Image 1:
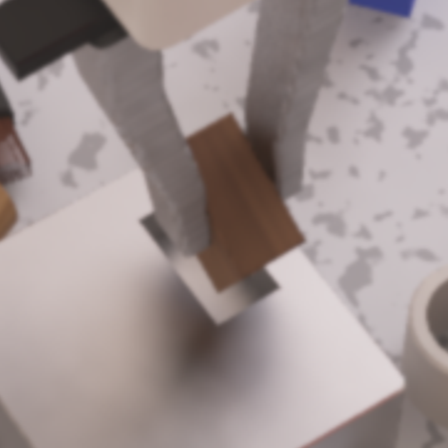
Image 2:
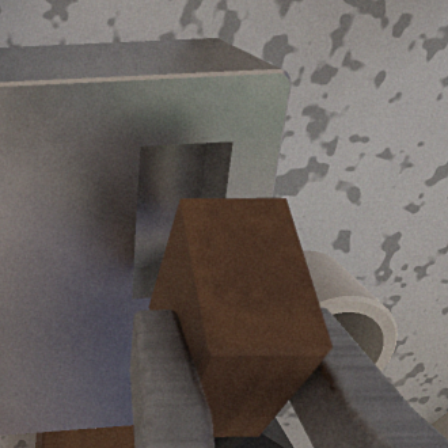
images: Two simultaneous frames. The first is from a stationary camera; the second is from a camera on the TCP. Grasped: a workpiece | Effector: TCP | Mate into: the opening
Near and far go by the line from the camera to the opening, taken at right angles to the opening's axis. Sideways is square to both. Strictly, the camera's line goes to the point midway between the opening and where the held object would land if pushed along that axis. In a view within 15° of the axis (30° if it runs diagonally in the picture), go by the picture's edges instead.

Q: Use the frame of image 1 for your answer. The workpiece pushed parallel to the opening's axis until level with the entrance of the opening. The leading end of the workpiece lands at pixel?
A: (210, 249)

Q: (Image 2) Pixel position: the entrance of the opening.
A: (179, 225)

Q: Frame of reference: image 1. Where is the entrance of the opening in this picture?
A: (209, 253)

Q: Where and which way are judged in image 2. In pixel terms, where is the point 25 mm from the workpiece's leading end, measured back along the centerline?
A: (235, 385)

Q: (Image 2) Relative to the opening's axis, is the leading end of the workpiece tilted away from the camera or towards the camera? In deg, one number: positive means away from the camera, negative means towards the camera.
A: -20

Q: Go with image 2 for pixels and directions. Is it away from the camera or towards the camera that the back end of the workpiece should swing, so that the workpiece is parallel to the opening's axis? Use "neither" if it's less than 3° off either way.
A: Towards

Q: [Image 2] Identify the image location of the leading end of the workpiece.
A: (208, 255)

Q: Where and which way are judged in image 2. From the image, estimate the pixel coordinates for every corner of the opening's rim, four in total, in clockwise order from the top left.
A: (140, 146), (233, 141), (213, 293), (131, 299)

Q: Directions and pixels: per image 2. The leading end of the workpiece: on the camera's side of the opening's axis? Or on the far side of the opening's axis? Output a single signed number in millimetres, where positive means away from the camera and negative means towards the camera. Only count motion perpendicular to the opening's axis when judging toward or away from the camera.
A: 0

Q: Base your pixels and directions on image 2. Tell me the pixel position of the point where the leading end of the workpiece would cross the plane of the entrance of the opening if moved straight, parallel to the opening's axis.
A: (184, 221)

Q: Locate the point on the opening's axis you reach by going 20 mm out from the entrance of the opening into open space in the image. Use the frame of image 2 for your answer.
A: (212, 274)

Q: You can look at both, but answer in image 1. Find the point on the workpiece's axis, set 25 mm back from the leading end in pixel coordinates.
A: (235, 196)

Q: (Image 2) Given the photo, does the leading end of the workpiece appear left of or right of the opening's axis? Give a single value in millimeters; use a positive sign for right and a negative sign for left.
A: 1

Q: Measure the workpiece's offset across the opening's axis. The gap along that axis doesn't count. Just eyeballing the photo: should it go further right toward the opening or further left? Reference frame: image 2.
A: It should go further left.

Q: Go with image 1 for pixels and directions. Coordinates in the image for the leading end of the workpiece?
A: (212, 213)

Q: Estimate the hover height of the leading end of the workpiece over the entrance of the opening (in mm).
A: 15 mm

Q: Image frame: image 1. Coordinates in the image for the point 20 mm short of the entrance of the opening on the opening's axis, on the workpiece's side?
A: (210, 204)

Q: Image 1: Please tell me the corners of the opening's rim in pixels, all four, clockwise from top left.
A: (137, 220), (200, 185), (282, 288), (217, 324)

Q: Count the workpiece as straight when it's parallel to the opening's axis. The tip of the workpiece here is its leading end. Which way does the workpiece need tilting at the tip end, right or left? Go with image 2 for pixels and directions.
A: Left

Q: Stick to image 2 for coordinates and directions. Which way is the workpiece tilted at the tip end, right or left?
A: Right

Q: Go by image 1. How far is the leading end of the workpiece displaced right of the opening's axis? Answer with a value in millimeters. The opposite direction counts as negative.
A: 0

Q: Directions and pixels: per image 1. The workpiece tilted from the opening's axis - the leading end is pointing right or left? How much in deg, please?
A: Left, 11°

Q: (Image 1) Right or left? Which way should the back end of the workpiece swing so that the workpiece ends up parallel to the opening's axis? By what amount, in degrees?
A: Left, 11°
